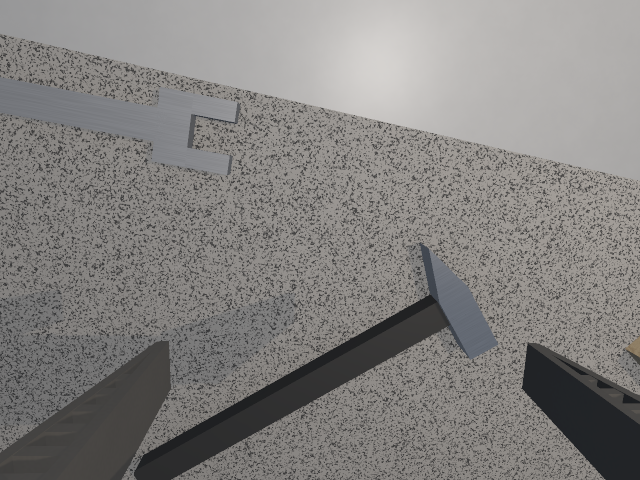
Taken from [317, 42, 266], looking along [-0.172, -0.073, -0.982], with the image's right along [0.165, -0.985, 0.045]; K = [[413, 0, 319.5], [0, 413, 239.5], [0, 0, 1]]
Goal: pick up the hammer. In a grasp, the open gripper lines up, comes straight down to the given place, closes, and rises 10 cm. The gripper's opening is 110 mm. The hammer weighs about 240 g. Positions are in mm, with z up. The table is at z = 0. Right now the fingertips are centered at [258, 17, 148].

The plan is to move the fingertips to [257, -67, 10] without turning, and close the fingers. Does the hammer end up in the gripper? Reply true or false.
true

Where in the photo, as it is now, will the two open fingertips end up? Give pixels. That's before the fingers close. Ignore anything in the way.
[367, 282] and [532, 284]

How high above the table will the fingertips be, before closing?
10 mm

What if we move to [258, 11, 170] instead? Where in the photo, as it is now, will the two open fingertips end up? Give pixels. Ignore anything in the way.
[166, 409] and [588, 408]

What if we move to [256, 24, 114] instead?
[178, 326] and [460, 328]

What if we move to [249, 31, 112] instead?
[159, 337] and [437, 339]

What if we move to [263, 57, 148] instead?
[32, 333] and [403, 335]

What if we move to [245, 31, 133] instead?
[136, 375] and [453, 376]

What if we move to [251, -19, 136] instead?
[284, 382] and [597, 383]

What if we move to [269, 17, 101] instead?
[208, 287] and [471, 290]
